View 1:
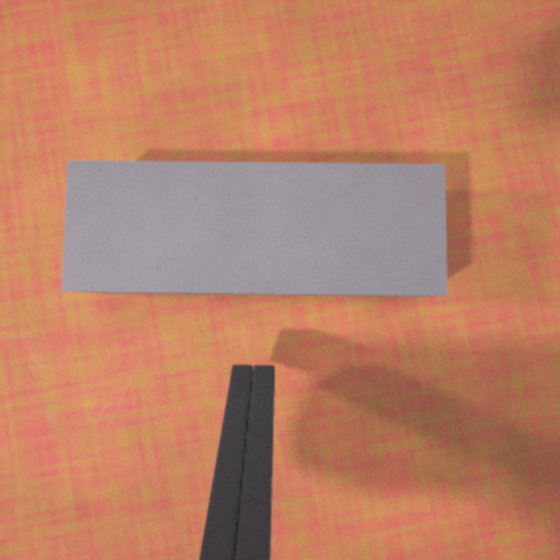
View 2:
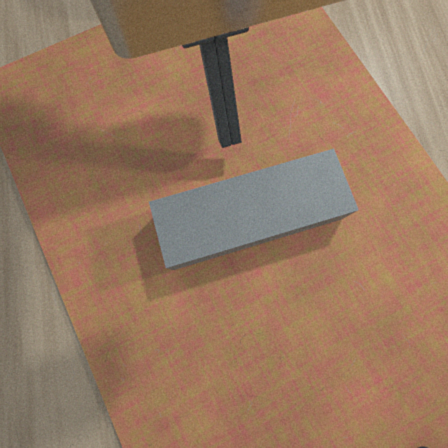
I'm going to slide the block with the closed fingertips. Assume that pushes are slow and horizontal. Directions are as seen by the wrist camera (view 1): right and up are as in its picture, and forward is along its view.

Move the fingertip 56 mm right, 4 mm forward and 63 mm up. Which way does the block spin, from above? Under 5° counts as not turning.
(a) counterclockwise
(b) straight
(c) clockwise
a

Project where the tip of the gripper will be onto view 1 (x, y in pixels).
[405, 203]
